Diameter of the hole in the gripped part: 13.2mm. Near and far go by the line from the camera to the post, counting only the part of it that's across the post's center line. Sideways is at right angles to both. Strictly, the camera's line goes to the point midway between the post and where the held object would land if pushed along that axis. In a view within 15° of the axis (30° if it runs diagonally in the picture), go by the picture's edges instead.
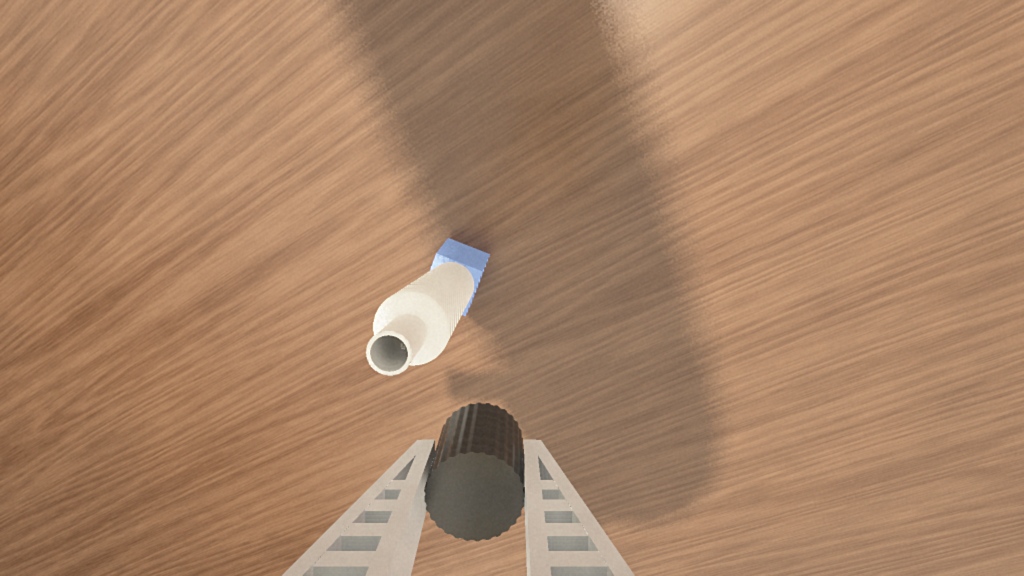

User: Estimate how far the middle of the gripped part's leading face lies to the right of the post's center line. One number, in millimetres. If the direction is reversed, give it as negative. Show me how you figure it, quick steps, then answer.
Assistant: Leading end at (481, 440), post at (389, 353)
Gap along the axis ≈ 9.5 mm
Pushed straight on, it lands at (484, 422)
Its miss has a component of 114.6 px to the right
Scale that way ≈ 4.1 px/mm
Offset = 114.6 / 4.1 = 28.0 mm
=> +28.0
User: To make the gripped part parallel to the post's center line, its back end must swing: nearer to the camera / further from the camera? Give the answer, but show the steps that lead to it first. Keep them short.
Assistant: Leading end at (481, 440)
10 mm back along its center line: (478, 466)
If it were straight, that would be at (478, 464)
The difference has a component of 2.3 px further from the camera
At about 4.56 px/mm, that's 2.3 / 4.56 = 0.5 mm
Its back end leans asin(0.5 / 10) = 3° that way, so its leading end points nearer to the camera
=> nearer
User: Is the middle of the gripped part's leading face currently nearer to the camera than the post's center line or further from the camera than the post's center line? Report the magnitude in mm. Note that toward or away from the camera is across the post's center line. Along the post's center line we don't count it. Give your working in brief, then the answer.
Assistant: Leading end at (481, 440), post at (389, 353)
Gap along the axis ≈ 9.5 mm
Pushed straight on, it lands at (484, 422)
Its miss has a component of 26.4 px further from the camera
Scale that way ≈ 3.9 px/mm
Offset = 26.4 / 3.9 = 6.8 mm
=> 6.8 mm further
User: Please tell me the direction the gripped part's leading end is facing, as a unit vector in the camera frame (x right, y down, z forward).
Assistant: [0.00, -0.21, 0.98]
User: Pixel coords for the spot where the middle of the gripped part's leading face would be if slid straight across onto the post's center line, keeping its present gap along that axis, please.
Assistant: (377, 366)
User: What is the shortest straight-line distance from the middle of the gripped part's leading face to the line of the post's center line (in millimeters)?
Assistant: 28.8
